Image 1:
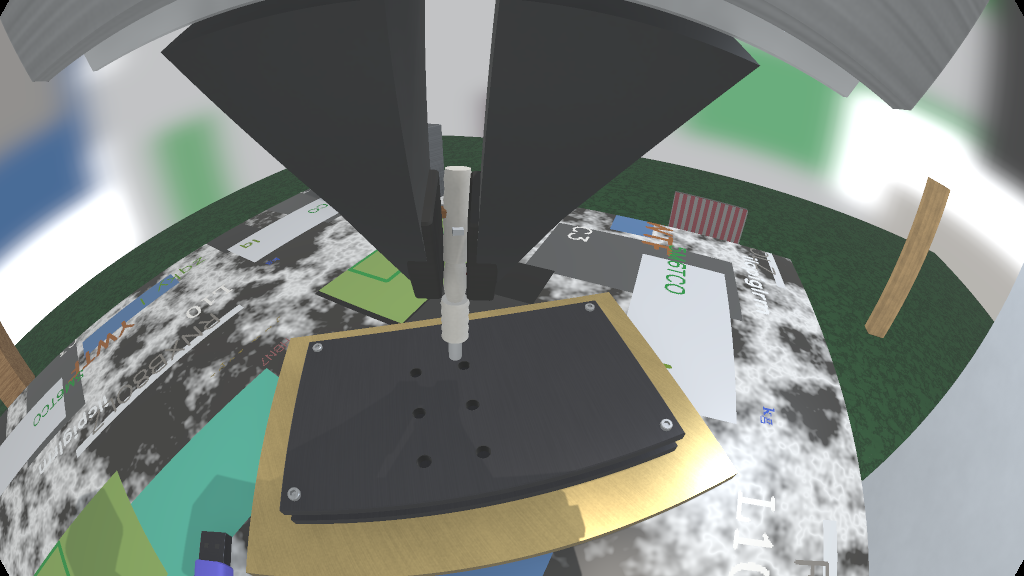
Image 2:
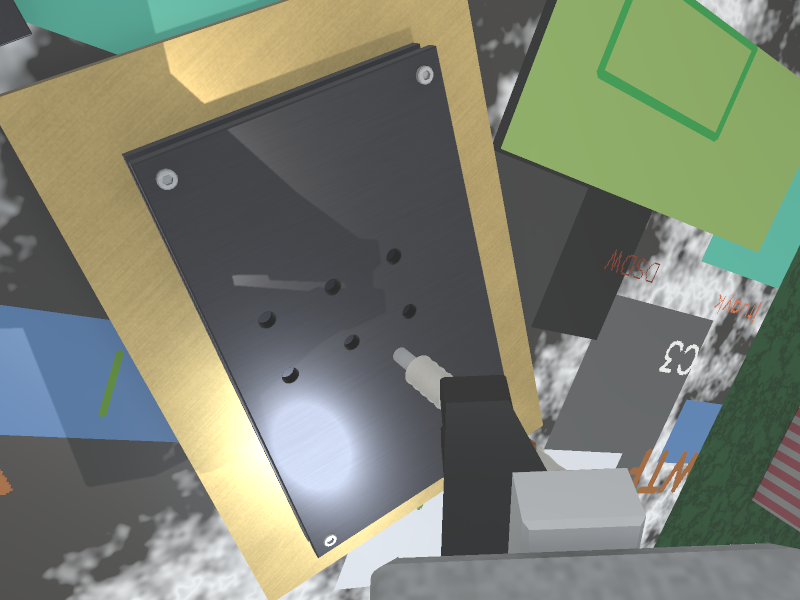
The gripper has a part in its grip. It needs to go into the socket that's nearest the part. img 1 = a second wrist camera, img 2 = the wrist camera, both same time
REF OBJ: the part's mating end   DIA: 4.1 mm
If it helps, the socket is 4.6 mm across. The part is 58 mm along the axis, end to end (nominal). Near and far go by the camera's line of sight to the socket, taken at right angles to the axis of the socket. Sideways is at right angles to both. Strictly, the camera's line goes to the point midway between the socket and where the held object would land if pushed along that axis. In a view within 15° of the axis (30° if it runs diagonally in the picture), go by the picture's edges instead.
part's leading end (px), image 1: [455, 356]
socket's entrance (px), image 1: [472, 404]
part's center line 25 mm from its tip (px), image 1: [455, 287]
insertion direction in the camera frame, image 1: [0.00, 0.82, 0.57]
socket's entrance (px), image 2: [352, 342]
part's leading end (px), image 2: [399, 354]
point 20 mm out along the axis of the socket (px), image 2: [386, 374]
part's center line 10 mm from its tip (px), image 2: [422, 373]
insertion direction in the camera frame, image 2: [-0.50, -0.35, 0.79]
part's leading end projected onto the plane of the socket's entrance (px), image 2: [365, 324]
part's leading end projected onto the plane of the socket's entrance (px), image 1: [461, 394]
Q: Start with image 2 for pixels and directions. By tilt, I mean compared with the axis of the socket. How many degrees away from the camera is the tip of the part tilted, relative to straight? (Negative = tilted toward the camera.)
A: -7°
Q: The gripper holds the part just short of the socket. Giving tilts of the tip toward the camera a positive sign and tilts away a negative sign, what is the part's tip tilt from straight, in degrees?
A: +7°
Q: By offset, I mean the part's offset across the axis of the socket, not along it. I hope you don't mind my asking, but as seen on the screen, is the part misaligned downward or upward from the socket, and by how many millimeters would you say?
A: Upward, 6.2 mm
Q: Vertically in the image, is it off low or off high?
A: High
